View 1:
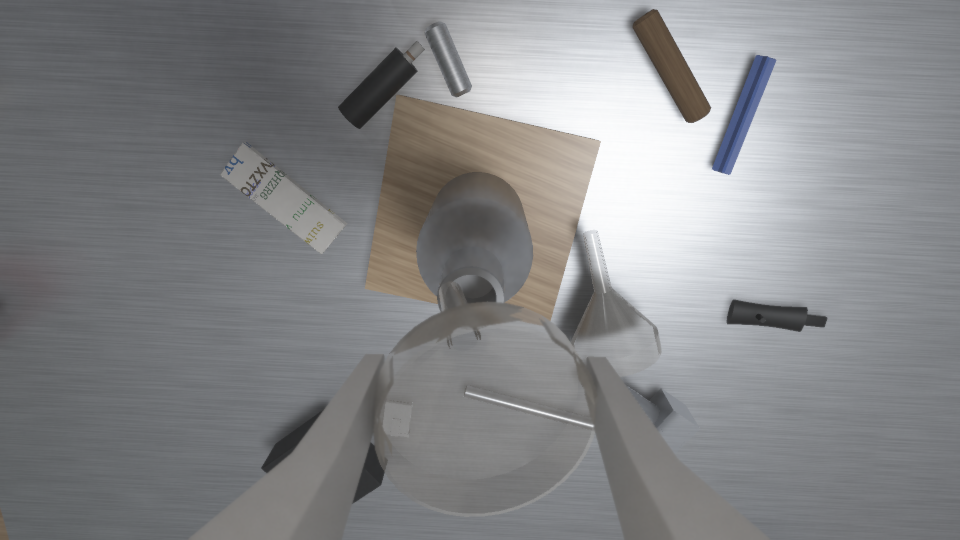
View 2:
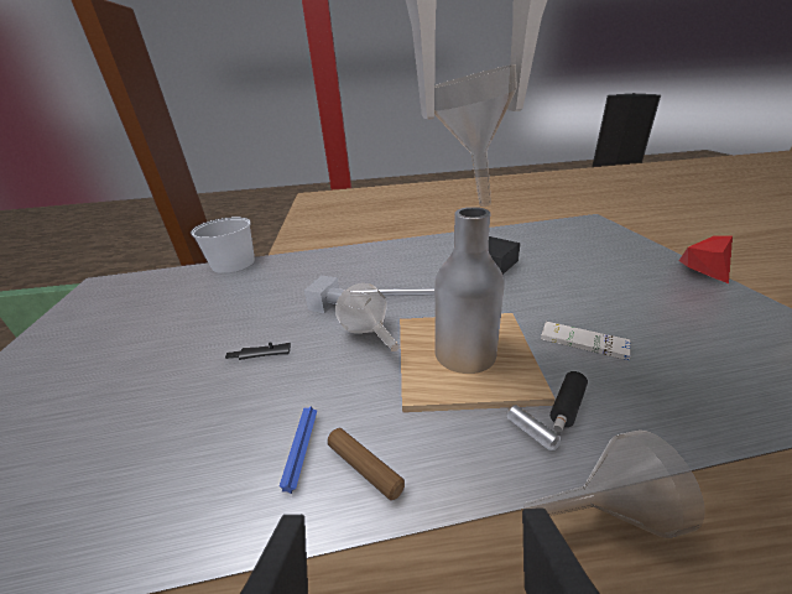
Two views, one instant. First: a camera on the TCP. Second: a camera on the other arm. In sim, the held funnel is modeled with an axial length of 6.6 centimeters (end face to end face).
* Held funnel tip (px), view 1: (450, 292)
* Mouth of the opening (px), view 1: (471, 299)
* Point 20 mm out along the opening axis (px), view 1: (468, 325)
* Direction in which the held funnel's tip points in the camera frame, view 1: [-0.16, -0.35, 0.92]
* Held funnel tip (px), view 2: (485, 204)
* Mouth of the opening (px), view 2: (472, 212)
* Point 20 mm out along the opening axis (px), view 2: (474, 178)
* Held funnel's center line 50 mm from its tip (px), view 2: (474, 112)
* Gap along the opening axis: 5.3 mm
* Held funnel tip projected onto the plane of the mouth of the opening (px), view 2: (484, 213)
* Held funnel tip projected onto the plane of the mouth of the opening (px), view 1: (451, 286)

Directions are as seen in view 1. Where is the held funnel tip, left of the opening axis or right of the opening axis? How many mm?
Left, 6.5 mm

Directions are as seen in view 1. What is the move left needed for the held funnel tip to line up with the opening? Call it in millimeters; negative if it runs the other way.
-6.5

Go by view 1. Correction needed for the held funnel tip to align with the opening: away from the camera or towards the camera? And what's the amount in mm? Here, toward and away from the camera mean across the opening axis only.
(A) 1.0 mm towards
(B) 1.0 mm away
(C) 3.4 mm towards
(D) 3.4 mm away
D

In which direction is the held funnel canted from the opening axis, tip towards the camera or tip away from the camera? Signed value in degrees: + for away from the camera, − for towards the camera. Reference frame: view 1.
-1.3

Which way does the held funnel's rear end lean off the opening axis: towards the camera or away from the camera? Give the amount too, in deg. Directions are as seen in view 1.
Away, 1.3°

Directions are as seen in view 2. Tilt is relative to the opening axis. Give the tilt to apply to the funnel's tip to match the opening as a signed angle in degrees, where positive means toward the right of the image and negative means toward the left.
-10.3°

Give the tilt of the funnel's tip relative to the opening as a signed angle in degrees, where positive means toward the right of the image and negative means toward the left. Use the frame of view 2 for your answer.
+10.3°
